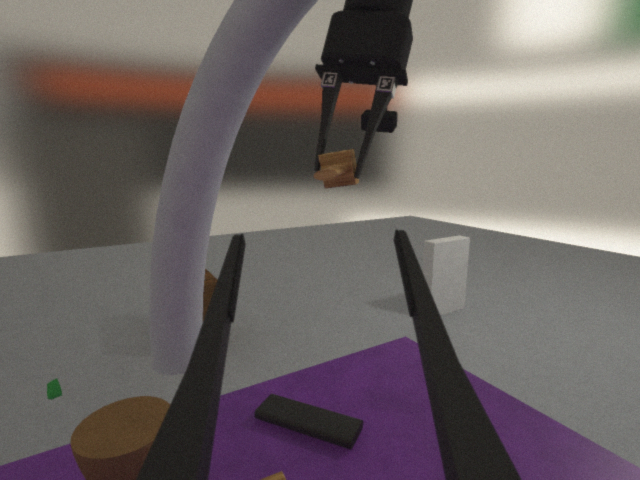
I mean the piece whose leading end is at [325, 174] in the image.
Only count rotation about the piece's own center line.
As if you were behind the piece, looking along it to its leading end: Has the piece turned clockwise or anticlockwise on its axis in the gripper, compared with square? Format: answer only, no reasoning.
Clockwise

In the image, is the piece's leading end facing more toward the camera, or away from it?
Toward

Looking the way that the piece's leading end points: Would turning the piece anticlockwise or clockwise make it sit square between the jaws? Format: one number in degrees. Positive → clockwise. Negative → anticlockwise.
-16
